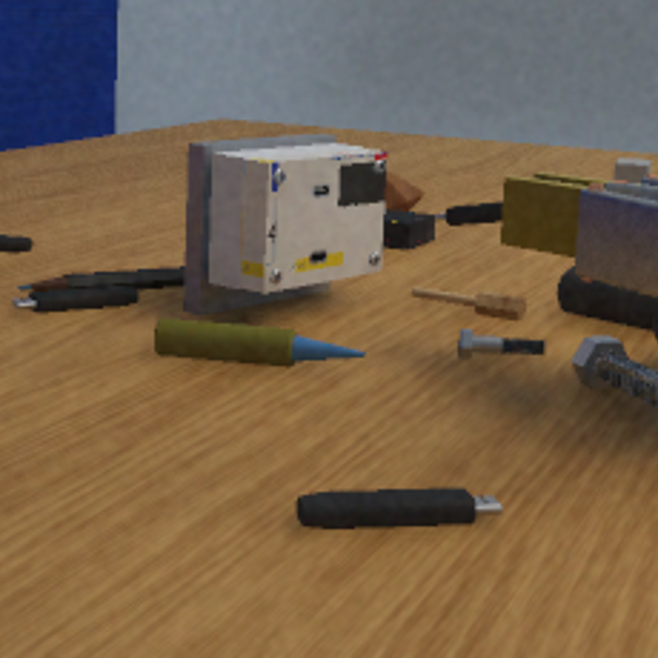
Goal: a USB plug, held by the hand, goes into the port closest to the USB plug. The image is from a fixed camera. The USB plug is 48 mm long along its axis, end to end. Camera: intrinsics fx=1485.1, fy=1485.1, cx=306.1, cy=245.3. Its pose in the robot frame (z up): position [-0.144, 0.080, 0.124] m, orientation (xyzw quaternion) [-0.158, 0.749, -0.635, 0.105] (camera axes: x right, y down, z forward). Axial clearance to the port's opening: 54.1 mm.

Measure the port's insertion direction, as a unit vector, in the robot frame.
[0.95, -0.32, 0.00]

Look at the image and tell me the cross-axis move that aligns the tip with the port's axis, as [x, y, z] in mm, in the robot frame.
[0.8, 2.3, 3.0]

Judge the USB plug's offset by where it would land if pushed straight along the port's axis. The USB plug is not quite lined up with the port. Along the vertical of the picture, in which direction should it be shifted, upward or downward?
Upward

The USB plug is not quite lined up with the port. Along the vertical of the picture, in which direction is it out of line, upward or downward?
Downward

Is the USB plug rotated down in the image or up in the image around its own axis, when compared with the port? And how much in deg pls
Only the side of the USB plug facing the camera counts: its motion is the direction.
Unclear from this view: probably between 23° up and 25° down. I'd look again from closer, or from another side.

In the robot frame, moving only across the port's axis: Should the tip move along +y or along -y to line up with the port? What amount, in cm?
+y, 0.23 cm

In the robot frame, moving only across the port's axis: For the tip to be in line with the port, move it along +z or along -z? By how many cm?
+z, 0.30 cm

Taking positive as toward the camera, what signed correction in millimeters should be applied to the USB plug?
+3.0 mm

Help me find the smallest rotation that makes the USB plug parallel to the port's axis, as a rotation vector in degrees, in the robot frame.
[-4, -11, 8]

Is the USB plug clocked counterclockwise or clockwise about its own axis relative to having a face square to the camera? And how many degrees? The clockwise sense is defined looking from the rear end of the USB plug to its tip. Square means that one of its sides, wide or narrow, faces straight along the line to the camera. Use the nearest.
Can't tell exactly from this view: somewhere between 19° clockwise and 29° counterclockwise. A closer look or another angle would help.

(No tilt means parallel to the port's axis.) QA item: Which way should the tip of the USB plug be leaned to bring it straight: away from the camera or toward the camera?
The tip should be leaned 10° toward the camera.

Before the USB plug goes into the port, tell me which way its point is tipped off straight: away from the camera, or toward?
Away

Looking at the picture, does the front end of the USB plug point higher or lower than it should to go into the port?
lower

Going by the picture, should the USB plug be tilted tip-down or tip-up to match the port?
tip-up

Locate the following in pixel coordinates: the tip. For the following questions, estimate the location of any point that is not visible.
(441, 217)

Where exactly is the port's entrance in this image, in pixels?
(321, 191)

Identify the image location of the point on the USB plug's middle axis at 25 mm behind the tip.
(494, 212)

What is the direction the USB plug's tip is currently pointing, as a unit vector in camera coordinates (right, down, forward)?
[-0.65, 0.05, 0.76]
